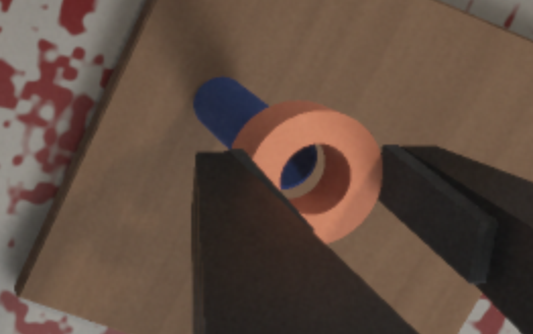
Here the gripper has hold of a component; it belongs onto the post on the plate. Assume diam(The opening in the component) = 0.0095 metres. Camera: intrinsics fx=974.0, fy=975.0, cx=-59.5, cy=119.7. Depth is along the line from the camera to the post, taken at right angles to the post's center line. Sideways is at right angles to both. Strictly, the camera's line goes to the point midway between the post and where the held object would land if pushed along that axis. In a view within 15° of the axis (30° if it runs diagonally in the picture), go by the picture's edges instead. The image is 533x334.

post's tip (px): [289, 162]
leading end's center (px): [290, 165]
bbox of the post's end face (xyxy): [264, 139, 313, 185]
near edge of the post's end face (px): [272, 147]
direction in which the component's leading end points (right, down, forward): [-0.09, -0.21, 0.97]
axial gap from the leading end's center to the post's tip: 1.0 mm
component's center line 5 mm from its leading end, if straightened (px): [306, 178]
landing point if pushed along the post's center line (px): [288, 162]
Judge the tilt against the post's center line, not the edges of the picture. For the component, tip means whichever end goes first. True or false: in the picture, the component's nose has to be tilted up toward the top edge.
True
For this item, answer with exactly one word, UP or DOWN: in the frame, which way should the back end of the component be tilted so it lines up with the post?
DOWN
